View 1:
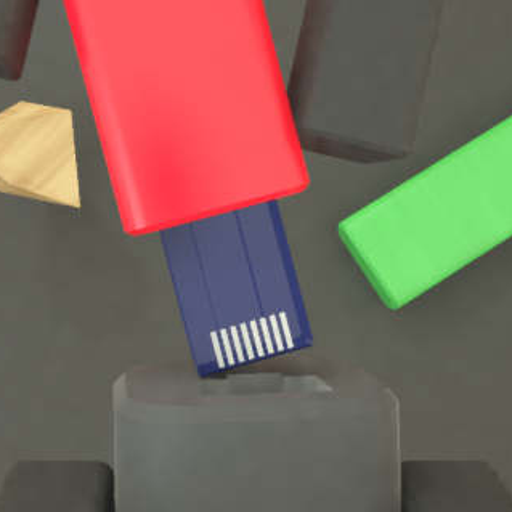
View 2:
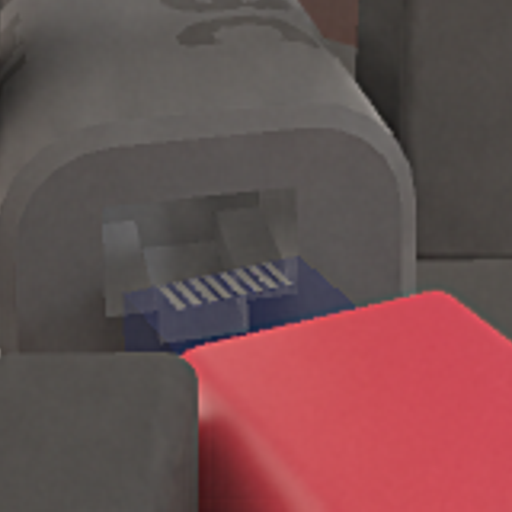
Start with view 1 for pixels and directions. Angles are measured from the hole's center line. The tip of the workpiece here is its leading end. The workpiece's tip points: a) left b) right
b

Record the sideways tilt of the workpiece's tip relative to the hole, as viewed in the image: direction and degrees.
Right, 14°

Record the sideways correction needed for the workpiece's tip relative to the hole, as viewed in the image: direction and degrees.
Left, 14°

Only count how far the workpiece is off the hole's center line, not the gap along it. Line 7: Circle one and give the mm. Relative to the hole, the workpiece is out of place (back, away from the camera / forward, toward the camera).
Back, away from the camera, 4 mm

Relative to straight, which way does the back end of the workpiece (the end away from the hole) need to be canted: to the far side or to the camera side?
Far side

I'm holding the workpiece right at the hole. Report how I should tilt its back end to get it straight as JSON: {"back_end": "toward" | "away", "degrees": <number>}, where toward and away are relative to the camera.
{"back_end": "away", "degrees": 2}

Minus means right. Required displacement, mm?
-1 mm
